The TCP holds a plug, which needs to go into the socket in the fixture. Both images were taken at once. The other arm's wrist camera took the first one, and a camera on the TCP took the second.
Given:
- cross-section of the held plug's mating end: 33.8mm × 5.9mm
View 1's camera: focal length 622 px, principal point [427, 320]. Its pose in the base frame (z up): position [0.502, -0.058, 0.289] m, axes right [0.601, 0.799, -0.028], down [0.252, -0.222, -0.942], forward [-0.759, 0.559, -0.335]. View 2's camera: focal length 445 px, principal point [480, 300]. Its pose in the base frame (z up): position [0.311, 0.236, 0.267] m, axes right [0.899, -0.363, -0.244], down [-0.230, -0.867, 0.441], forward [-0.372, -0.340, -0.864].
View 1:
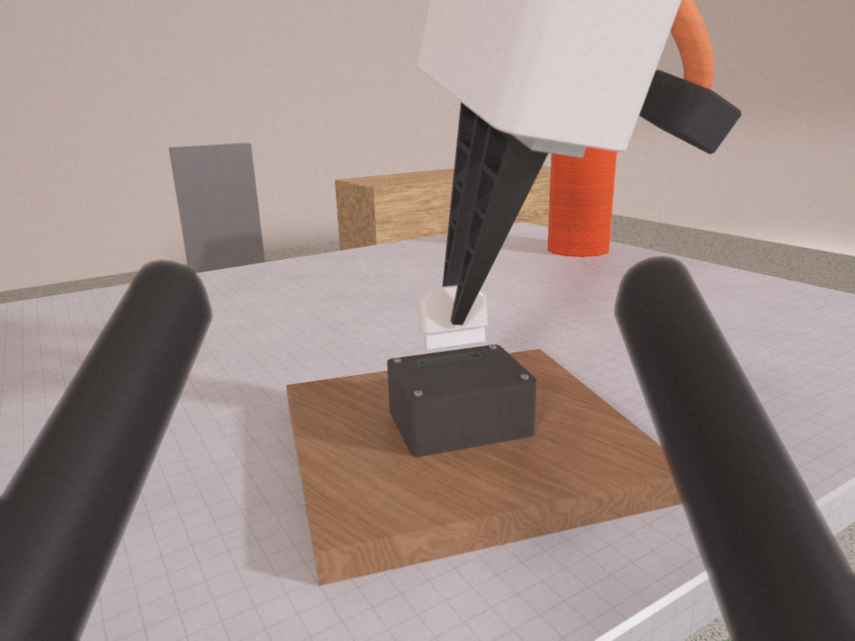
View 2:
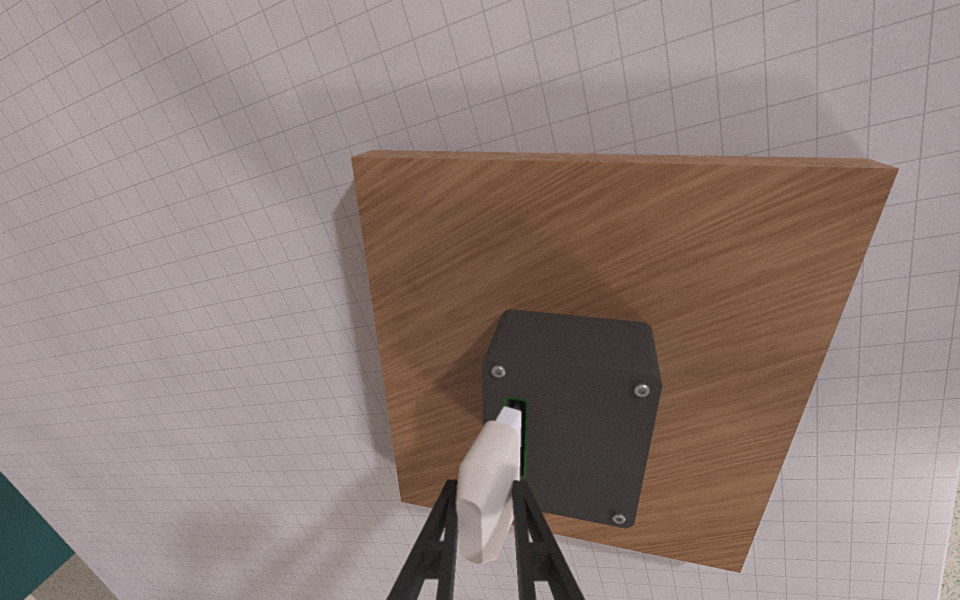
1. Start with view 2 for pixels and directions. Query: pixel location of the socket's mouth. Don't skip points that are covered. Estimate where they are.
[515, 439]

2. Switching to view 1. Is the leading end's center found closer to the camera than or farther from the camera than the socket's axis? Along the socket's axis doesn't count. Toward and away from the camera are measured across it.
Farther

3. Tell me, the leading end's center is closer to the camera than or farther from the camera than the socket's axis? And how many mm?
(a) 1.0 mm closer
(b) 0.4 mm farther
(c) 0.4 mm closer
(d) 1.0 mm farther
d

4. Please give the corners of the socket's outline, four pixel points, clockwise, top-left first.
[417, 360], [476, 352], [480, 356], [420, 365]

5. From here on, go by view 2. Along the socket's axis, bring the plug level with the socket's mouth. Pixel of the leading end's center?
[516, 431]

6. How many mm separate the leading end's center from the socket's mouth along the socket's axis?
7.9 mm

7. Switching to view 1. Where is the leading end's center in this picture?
[455, 344]

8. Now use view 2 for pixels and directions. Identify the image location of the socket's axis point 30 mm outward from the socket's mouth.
[497, 514]

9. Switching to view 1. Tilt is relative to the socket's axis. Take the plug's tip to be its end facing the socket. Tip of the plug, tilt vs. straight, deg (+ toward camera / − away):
9°

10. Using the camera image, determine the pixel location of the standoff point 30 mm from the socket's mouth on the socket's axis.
[448, 307]

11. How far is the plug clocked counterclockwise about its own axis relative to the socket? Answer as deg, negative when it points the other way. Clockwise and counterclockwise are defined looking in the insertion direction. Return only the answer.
0

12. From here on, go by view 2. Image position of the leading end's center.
[511, 448]

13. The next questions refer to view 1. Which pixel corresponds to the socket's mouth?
[449, 358]

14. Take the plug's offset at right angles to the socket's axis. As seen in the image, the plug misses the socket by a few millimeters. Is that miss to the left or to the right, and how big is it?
To the right, 3.4 mm

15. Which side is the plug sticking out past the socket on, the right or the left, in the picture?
right

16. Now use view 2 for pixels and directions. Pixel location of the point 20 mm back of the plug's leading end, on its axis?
[487, 497]

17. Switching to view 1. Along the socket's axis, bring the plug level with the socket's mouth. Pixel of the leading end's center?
[455, 357]

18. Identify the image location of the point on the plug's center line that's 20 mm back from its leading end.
[452, 308]

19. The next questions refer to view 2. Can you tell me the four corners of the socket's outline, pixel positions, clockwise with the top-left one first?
[506, 398], [526, 401], [523, 477], [505, 473]

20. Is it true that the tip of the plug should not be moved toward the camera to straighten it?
Yes

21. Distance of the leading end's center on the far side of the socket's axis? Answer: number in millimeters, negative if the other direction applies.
-3.5

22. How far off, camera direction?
3.5 mm too close to the camera.
